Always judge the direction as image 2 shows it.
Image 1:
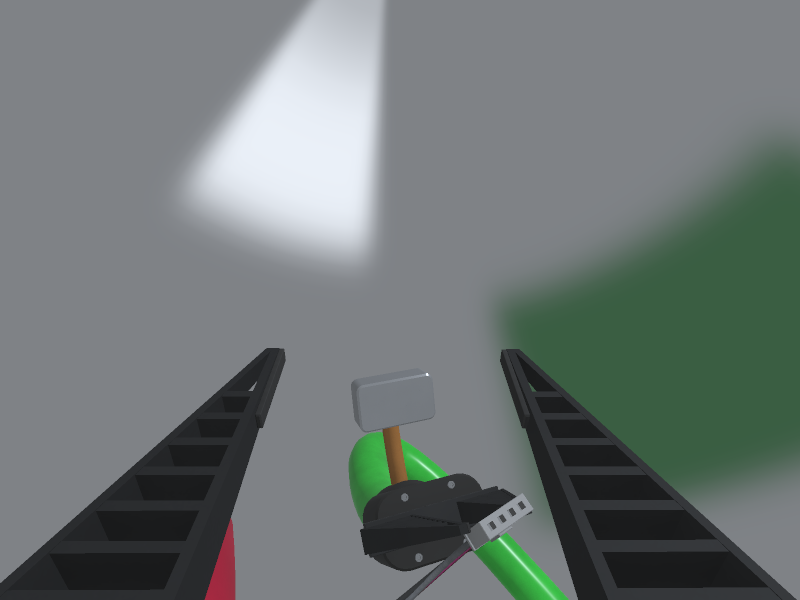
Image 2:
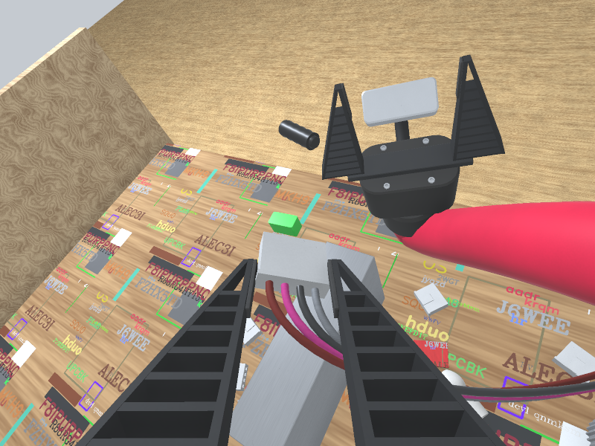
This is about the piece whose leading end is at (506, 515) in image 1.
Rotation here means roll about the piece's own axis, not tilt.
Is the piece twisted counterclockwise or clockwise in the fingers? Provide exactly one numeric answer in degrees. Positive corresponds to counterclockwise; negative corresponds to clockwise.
-14.1
